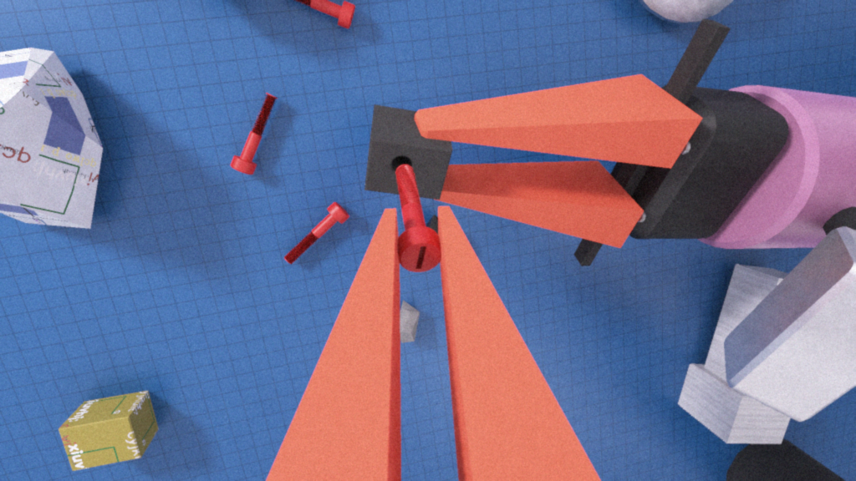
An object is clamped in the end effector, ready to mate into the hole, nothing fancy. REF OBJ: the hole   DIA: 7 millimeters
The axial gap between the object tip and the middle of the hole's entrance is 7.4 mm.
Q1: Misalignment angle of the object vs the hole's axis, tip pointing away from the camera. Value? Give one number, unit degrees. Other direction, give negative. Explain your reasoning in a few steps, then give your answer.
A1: Tip at [404, 171]
30 mm back along its center line: [415, 230]
If it were straight, that would be at [405, 231]
The difference has a component of 0.5 px toward the camera
At about 2.82 px/mm, that's 0.5 / 2.82 = 0.2 mm
Its back end leans asin(0.2 / 30) = 0° that way
Answer: 0
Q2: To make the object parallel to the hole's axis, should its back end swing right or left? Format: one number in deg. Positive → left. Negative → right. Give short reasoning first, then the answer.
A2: Tip at [404, 171]
30 mm back along its center line: [415, 230]
If it were straight, that would be at [405, 231]
The difference has a component of 10.4 px right
At about 3.68 px/mm, that's 10.4 / 3.68 = 2.8 mm
Its back end leans asin(2.8 / 30) = 5° that way, so its tip points left
Answer: +5
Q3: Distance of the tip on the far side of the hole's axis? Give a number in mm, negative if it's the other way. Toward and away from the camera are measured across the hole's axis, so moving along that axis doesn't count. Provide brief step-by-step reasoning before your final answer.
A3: Tip at [404, 171], hole at [401, 165]
Gap along the axis ≈ 7.4 mm
Pushed straight in, it lands at [404, 159]
Its miss has a component of 5.8 px toward the camera
Scale that way ≈ 2.58 px/mm
Offset = 5.8 / 2.58 = 2.2 mm
Answer: -2.2
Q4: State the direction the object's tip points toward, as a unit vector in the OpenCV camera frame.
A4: [-0.14, -0.65, 0.75]
